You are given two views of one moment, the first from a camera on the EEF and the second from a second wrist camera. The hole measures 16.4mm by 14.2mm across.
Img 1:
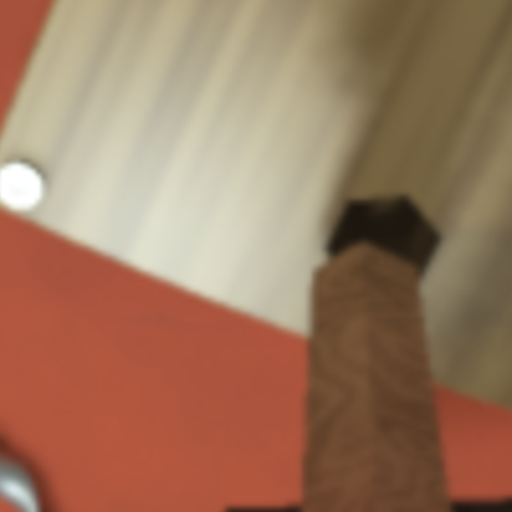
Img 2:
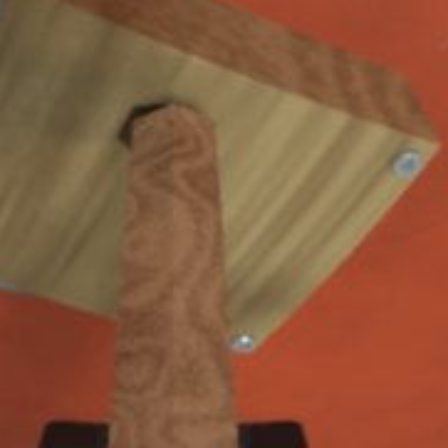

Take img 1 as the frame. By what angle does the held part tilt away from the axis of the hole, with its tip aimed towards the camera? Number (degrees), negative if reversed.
-2.1
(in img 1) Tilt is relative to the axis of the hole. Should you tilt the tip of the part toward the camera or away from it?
toward
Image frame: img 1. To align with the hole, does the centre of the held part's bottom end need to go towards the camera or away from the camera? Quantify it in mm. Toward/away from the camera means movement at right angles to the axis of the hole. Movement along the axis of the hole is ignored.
4.5 mm towards
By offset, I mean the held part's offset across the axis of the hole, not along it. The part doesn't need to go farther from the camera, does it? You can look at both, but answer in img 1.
No, it doesn't.
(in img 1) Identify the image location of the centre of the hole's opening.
x=382, y=244
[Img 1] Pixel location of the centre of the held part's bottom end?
x=365, y=295
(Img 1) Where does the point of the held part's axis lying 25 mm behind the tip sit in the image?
x=369, y=381
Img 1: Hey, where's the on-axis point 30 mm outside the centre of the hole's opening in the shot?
x=392, y=347
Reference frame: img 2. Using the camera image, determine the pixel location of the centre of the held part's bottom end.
x=174, y=138
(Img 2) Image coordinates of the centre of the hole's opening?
x=159, y=134
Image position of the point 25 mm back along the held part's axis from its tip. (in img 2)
x=173, y=247
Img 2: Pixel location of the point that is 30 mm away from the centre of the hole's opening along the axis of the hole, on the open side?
x=155, y=254
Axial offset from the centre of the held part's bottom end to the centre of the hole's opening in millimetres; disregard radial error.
6.7 mm
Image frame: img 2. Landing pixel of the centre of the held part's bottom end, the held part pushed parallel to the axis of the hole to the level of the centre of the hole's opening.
x=174, y=115
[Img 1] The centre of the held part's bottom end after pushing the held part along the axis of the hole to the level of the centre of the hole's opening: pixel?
x=364, y=274
